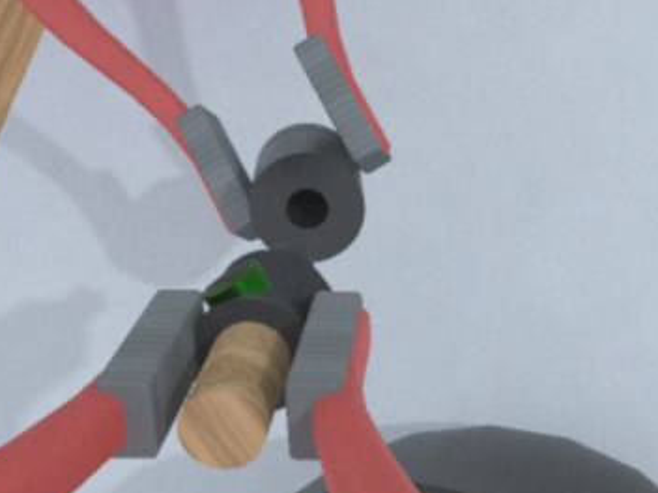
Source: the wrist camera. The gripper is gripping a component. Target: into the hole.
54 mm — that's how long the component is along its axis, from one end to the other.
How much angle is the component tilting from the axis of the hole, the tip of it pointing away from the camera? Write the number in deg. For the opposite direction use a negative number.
-1
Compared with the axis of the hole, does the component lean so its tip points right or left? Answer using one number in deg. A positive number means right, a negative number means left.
7
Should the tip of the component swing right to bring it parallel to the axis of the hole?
No
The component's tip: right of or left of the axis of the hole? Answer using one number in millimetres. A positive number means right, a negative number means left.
-2
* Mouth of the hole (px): (307,209)
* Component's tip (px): (291,262)
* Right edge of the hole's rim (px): (328,210)
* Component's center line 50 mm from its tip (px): (228,414)
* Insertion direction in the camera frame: [-0.12, -0.41, 0.90]
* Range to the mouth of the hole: 20.3 cm
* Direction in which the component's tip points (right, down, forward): [0.00, -0.42, 0.91]
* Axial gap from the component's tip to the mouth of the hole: 30 mm
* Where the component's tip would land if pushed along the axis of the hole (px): (294,205)
